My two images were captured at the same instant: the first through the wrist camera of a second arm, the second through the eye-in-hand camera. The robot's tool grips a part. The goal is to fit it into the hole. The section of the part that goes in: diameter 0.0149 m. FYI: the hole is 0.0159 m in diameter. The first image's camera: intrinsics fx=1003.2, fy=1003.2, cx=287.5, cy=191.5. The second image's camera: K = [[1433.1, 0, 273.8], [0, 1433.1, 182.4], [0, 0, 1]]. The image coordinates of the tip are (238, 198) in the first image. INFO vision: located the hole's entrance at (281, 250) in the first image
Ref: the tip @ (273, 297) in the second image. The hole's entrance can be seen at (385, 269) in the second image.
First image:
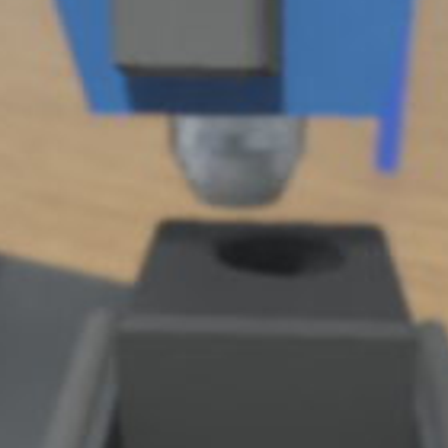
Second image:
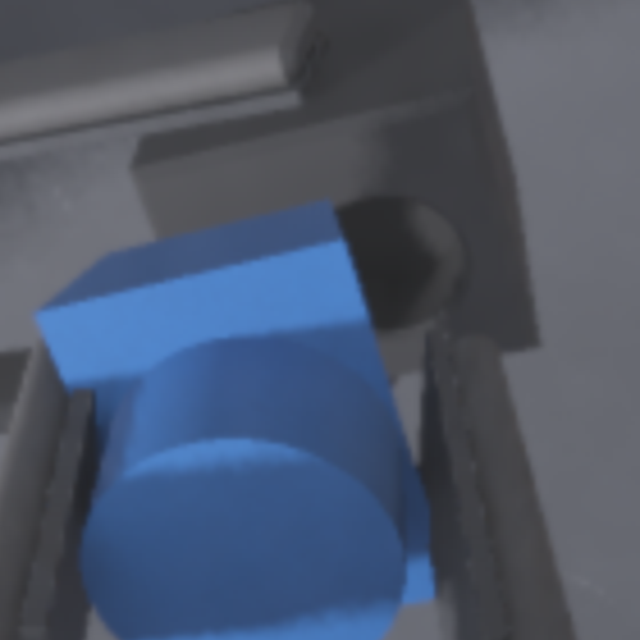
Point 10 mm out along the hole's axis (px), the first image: (283, 170)
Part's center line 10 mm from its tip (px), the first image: (238, 107)
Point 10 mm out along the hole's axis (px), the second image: (384, 325)
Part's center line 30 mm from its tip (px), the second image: (249, 504)
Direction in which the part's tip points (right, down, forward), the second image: [0.06, -0.45, 0.89]
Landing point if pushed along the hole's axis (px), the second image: (280, 247)
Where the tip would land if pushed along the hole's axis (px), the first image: (236, 277)
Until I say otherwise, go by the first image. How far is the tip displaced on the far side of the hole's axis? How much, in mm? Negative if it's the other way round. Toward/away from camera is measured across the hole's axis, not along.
-9
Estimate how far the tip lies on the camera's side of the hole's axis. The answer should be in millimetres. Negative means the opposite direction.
+9
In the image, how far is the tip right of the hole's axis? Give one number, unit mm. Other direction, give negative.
-5
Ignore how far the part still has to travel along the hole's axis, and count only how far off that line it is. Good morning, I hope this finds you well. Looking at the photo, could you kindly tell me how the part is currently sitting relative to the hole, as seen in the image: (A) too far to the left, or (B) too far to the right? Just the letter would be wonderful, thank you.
A
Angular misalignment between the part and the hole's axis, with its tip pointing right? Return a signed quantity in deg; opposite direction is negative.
+1
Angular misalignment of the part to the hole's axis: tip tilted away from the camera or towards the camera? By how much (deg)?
Towards, 2 degrees
